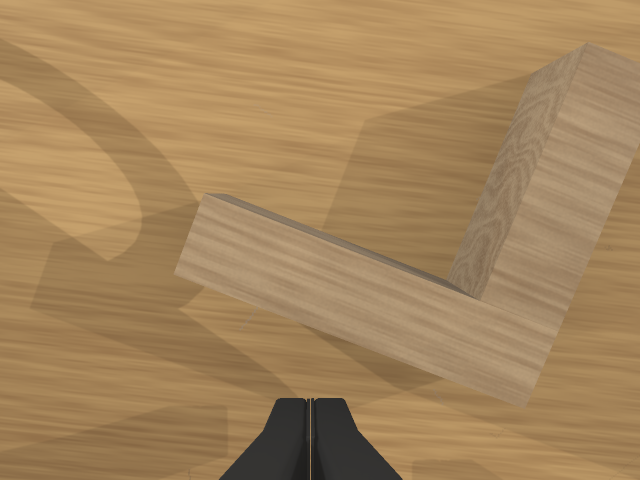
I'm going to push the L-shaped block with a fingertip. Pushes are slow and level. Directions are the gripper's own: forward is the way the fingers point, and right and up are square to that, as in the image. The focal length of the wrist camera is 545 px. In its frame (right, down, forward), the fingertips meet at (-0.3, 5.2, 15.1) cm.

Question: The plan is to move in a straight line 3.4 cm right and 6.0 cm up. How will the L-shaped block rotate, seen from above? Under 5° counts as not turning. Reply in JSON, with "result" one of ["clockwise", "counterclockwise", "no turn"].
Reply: {"result": "clockwise"}

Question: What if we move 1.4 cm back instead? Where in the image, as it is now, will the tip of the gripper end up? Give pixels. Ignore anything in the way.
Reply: (310, 451)
